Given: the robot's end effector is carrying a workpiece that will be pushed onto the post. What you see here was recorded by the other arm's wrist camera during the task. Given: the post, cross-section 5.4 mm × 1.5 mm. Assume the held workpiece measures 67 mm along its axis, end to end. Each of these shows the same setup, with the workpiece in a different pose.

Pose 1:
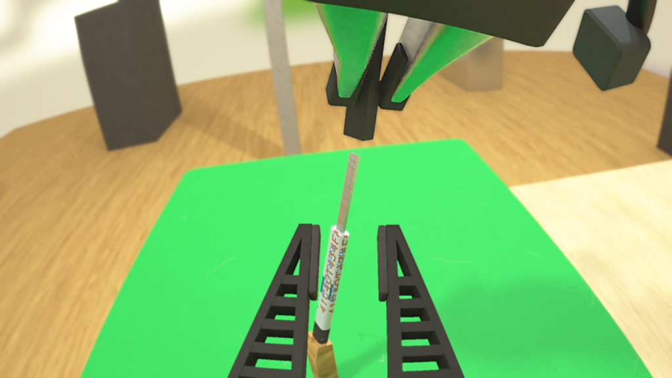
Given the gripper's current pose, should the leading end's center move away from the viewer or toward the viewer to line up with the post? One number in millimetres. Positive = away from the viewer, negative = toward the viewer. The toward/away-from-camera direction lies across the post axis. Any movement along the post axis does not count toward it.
1

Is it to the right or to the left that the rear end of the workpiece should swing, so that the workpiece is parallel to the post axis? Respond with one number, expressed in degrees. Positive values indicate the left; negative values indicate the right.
-3

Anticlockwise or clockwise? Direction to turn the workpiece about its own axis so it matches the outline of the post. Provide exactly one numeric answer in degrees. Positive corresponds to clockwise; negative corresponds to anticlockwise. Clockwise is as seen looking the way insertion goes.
16

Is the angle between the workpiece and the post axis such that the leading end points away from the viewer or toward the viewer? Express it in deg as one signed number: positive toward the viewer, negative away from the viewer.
-1
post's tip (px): (354, 154)

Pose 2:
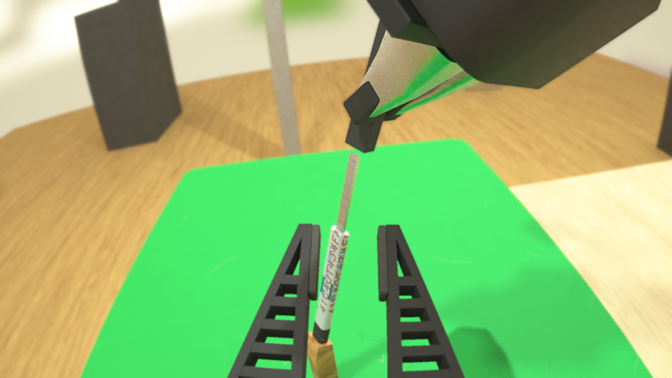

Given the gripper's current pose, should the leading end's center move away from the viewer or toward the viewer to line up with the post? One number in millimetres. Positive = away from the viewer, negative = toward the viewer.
1

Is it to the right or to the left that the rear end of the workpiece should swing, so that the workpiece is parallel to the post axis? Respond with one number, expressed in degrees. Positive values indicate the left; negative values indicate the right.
5

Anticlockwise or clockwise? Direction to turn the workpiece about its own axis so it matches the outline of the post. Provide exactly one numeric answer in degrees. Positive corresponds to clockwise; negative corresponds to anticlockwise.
19

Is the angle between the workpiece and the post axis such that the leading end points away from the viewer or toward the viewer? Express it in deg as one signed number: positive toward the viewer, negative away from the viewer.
-7
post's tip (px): (354, 154)

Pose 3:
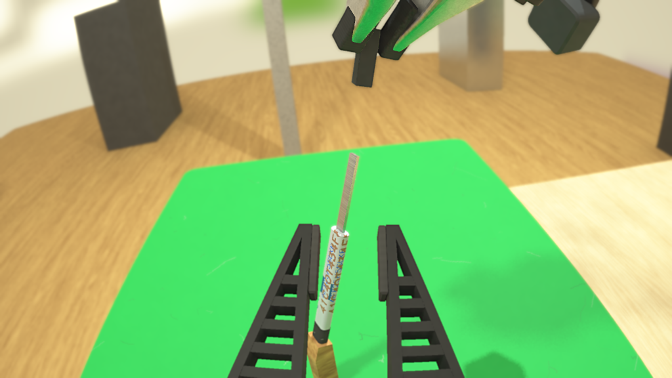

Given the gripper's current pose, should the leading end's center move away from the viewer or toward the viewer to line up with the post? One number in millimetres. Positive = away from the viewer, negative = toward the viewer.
-6

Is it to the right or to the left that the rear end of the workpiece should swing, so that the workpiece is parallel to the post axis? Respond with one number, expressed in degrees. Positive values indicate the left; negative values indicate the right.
-2

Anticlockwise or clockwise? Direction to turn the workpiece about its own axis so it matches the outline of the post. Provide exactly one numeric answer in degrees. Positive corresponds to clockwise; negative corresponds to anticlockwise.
-22

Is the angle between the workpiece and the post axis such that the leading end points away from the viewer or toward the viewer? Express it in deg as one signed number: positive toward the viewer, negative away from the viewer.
-1
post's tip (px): (354, 154)

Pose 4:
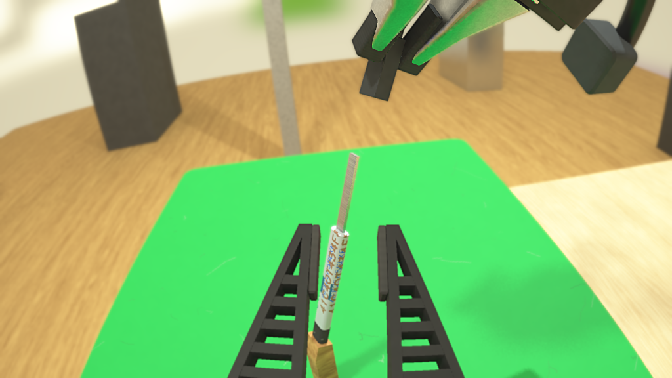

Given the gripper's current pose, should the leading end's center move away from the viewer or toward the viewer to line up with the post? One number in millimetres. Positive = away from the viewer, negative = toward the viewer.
8

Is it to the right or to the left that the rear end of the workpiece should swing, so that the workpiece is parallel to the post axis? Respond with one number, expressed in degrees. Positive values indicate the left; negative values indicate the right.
5

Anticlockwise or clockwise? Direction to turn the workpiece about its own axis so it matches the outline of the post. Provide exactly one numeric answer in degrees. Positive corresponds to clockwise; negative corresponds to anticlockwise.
-3

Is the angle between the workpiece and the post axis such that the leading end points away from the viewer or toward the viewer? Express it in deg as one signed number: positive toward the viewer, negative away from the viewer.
6
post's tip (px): (354, 154)

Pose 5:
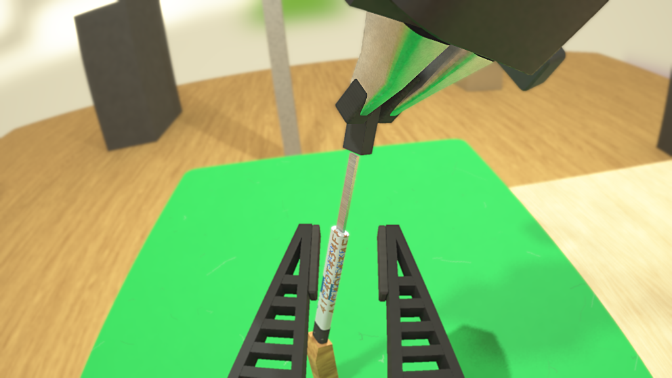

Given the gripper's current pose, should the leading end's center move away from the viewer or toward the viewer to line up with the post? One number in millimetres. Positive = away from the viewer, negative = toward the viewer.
1

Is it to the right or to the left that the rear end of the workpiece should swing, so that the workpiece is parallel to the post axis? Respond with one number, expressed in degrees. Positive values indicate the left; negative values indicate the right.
0

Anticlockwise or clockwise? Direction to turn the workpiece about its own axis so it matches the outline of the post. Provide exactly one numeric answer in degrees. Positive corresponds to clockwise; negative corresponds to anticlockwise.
13

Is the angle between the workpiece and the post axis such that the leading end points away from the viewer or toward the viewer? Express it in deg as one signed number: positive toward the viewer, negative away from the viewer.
0
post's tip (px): (354, 154)
